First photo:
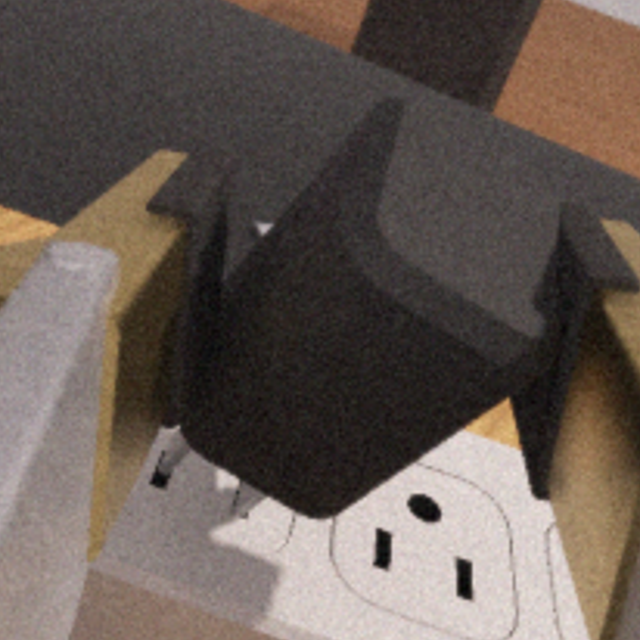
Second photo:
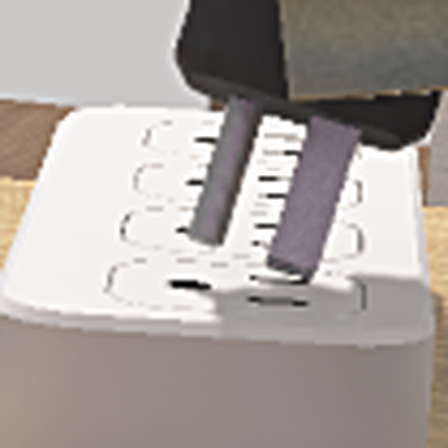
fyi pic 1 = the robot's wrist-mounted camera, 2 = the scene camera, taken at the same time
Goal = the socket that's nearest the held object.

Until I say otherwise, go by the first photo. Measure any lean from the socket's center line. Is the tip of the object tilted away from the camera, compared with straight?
Yes

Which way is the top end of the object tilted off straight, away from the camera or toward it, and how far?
Toward the camera, 14 degrees

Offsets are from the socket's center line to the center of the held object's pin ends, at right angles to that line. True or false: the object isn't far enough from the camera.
True

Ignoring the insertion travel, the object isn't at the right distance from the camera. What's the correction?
Move it farther from the camera.

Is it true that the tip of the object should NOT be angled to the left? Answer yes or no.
yes

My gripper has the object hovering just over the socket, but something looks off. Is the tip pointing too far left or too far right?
Too far left.
